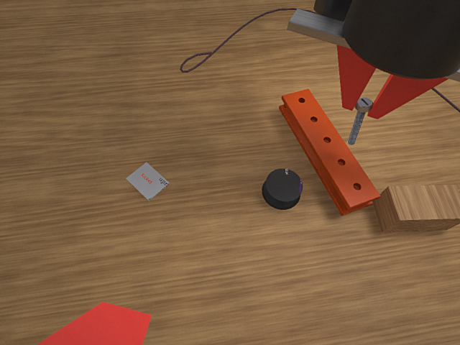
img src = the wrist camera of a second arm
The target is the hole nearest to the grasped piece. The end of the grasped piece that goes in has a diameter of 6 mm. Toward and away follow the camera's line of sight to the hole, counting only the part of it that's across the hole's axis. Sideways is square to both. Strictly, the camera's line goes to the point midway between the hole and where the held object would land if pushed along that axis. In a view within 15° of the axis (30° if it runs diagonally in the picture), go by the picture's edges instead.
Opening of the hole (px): (341, 162)
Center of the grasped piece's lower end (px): (351, 142)
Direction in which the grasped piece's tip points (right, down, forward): [0.08, 0.62, 0.78]
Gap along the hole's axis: 19 mm
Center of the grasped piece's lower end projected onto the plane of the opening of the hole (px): (342, 155)
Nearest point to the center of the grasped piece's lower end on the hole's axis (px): (350, 149)
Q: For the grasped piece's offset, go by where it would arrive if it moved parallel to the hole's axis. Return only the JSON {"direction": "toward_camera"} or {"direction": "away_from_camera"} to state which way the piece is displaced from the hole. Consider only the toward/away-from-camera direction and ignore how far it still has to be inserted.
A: {"direction": "away_from_camera"}
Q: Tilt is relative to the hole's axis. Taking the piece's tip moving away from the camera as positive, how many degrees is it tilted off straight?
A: -3°
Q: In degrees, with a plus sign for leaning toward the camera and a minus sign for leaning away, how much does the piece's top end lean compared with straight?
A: -3°
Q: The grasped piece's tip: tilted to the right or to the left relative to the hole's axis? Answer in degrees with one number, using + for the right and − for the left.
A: 10
